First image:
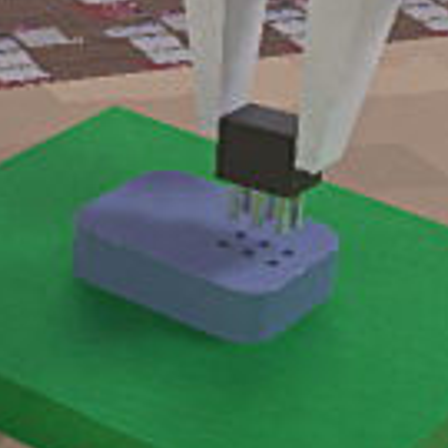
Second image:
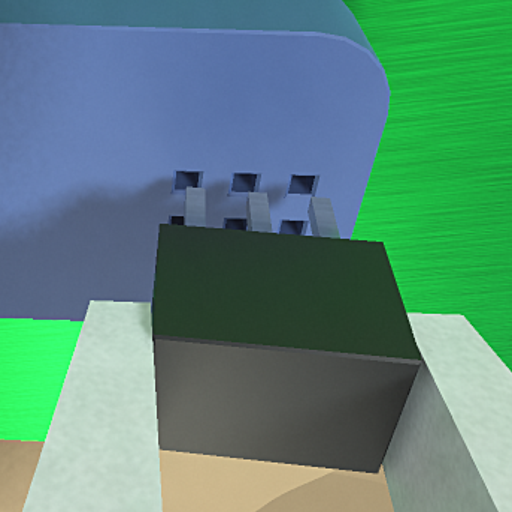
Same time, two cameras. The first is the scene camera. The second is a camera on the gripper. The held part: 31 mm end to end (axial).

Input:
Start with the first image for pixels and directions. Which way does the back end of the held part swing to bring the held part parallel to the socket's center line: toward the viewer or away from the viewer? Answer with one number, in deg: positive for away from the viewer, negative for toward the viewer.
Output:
-4.6
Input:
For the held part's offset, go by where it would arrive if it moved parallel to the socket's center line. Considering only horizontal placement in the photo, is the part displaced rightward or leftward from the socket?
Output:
It's displaced rightward.
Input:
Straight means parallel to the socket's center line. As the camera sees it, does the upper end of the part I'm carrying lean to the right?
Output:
No
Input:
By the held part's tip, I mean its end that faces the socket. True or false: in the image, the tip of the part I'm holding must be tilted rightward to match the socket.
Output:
False
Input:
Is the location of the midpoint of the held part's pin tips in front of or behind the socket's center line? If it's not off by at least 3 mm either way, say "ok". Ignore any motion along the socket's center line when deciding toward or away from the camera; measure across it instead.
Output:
ok
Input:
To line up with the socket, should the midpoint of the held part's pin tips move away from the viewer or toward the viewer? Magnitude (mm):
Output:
toward, 2.2 mm
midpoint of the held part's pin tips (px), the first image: (264, 223)
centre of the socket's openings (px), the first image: (255, 247)
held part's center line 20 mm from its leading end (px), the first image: (269, 157)
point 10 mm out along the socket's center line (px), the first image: (259, 216)
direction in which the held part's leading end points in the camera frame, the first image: [-0.04, 0.91, 0.42]
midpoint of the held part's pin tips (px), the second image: (251, 224)
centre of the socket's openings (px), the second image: (240, 207)
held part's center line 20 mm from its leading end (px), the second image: (262, 330)
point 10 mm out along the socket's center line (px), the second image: (249, 254)
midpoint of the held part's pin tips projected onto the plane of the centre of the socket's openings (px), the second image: (245, 192)
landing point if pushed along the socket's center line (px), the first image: (261, 244)
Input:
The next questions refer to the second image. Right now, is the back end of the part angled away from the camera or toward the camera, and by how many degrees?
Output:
Toward the camera, 4.0 degrees
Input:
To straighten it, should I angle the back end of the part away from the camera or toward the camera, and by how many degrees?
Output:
Away from the camera, 4.0 degrees
